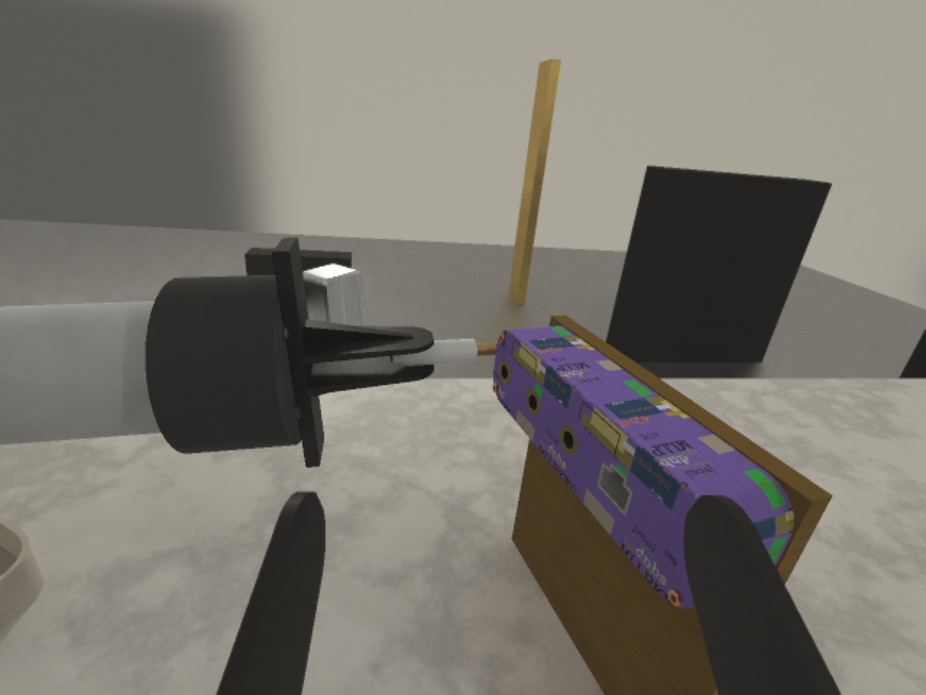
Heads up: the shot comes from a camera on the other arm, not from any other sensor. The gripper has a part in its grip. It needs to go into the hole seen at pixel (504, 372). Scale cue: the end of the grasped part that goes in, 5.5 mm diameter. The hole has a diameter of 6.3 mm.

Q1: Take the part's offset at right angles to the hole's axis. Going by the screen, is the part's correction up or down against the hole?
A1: The correction is down on the screen.
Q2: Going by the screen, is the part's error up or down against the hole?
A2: The error is up on the screen.
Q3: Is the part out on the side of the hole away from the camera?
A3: No
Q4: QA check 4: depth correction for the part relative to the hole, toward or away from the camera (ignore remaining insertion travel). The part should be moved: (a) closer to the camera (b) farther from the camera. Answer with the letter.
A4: b
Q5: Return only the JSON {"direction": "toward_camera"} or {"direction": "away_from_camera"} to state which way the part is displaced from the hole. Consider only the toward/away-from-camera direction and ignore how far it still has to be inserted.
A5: {"direction": "toward_camera"}
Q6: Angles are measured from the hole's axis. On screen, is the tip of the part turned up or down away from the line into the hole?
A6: down
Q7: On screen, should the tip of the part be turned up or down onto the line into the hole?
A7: up
